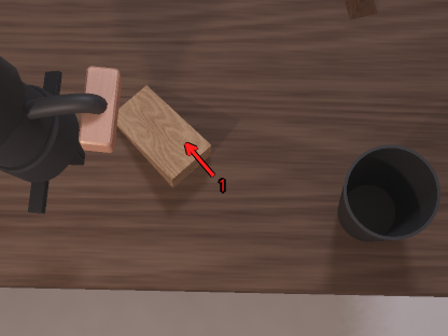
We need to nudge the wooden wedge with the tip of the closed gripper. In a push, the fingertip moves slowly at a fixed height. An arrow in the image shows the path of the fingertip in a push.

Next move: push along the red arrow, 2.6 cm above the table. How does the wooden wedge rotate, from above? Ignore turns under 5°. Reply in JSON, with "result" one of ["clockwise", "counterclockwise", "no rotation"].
{"result": "counterclockwise"}
